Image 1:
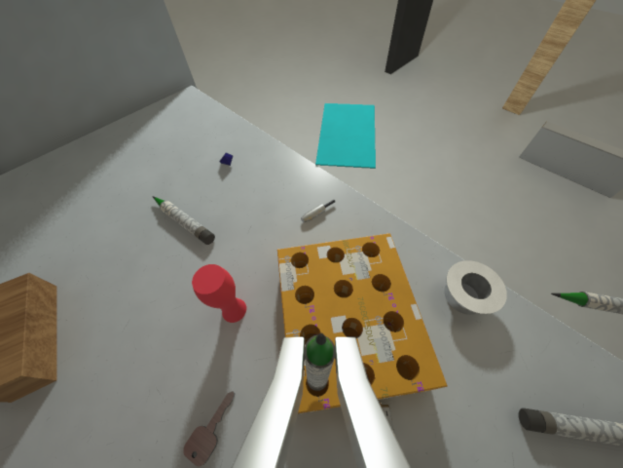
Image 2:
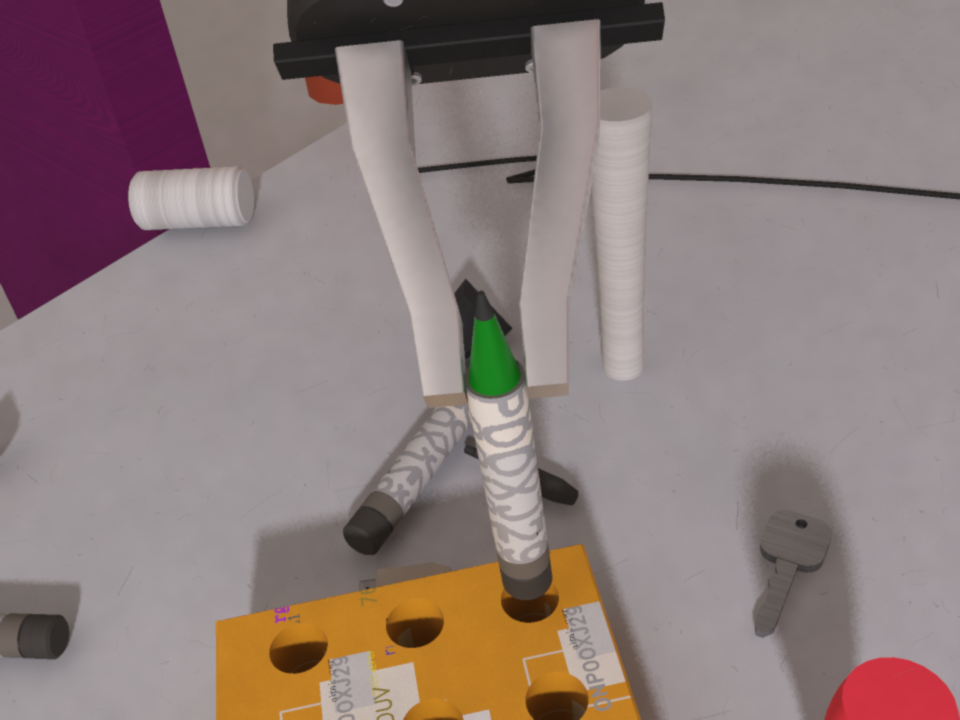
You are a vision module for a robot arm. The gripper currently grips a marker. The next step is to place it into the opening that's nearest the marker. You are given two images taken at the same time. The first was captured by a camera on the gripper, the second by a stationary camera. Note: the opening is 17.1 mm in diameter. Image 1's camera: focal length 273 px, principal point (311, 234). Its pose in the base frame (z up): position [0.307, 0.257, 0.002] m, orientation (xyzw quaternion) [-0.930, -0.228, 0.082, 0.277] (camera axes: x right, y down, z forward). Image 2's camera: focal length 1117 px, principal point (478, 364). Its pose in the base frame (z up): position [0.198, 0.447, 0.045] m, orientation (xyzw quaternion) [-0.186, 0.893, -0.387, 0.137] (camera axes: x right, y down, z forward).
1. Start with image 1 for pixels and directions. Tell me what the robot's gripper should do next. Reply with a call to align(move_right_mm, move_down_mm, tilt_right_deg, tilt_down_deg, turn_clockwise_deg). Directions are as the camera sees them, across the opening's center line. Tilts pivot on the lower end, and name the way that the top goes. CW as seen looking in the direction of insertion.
align(0.0, 1.6, -1, 2, 0)
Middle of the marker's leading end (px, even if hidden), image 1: (317, 379)
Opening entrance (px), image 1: (317, 383)
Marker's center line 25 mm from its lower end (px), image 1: (317, 372)
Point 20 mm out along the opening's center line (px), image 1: (317, 380)
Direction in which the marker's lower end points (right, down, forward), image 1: [0.00, 0.59, 0.81]
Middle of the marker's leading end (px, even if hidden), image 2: (527, 580)
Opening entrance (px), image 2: (529, 598)
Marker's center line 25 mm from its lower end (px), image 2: (518, 527)
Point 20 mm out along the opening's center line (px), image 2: (524, 555)
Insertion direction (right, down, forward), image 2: [0.10, 0.74, 0.66]
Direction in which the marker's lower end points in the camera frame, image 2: [0.12, 0.71, 0.69]
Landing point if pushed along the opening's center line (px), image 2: (530, 602)
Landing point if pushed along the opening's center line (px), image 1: (317, 380)
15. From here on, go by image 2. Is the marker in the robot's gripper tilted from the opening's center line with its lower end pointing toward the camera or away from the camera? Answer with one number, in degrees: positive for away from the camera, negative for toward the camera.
2.2
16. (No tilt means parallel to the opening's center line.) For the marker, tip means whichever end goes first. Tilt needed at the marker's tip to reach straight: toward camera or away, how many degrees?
Toward, 2.2°
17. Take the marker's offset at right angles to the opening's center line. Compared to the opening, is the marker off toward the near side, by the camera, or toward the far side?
Toward the near side, 2 mm.
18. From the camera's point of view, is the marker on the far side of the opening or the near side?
The near side
